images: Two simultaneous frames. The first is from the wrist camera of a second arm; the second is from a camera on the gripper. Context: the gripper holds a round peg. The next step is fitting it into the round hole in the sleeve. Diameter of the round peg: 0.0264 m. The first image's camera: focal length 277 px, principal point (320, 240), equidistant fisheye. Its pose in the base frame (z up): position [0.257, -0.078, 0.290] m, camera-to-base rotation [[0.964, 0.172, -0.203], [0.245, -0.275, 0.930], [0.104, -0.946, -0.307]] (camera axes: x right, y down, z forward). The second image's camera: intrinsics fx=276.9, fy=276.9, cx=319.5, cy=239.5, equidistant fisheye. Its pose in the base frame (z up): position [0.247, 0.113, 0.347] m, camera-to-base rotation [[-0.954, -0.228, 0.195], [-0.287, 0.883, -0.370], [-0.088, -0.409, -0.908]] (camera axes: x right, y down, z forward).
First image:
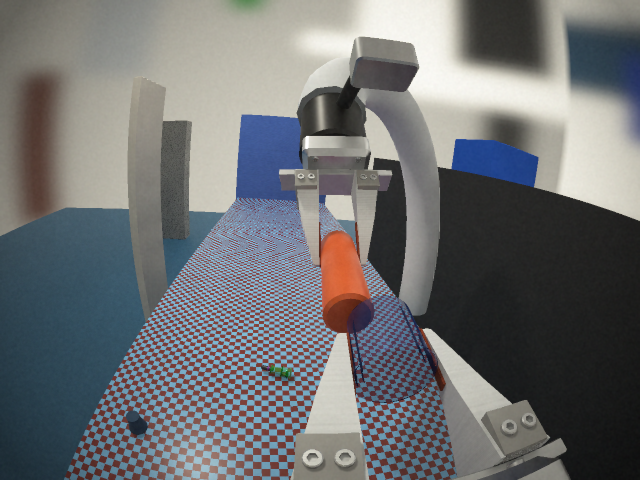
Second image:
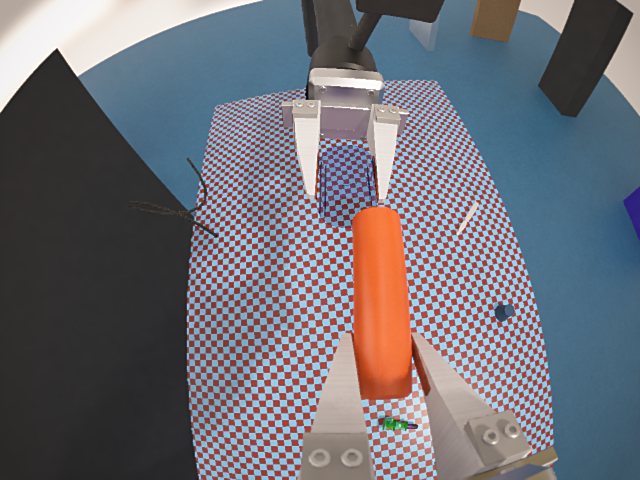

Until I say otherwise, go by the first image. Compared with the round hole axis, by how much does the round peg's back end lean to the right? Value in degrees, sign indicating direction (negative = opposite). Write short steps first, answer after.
Tip at (349, 317)
50 mm back along its center line: (341, 270)
If it were straight, that would be at (340, 269)
The difference has a component of 0.8 px to the right
At about 1.53 px/mm, that's 0.8 / 1.53 = 0.5 mm
Its back end leans asin(0.5 / 50) = 1° that way, so its tip points to the left
Answer: 1
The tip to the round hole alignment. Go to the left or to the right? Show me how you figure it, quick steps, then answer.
Tip at (349, 317), round hole at (379, 322)
Gap along the axis ≈ 3.3 mm
Pushed straight in, it lands at (349, 321)
Its miss has a component of 28.2 px to the left
Scale that way ≈ 2.04 px/mm
Offset = 28.2 / 2.04 = 13.8 mm
Answer: Right
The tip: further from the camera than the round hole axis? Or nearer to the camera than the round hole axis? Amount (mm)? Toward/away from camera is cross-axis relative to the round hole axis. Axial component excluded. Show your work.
The first image: tip at (349, 317), round hole at (379, 322)
The second image: tip at (375, 217), round hole at (348, 213)
Let g be the gap along the axis, d the offset away from the first image's camera, and s the offset to the right in the first image
s ≈ -13.9 mm
In the first image it looks 6.9 mm out along the axis: 0.66 g - 0.75 d - 0.06 s = 6.9
In the second image it looks 3.1 mm out along the axis: 0.83 g + 0.51 d - 0.22 s = 3.1
Solving: g = 3.3 mm, d = -5.2 mm
Answer: 5.2 mm nearer
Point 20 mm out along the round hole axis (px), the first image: (371, 299)
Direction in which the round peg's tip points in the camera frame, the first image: [0.01, 0.37, -0.93]
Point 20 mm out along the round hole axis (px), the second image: (349, 245)
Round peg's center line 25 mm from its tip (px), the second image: (379, 260)
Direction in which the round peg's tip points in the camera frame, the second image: [0.03, -0.88, 0.47]
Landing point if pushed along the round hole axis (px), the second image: (375, 212)
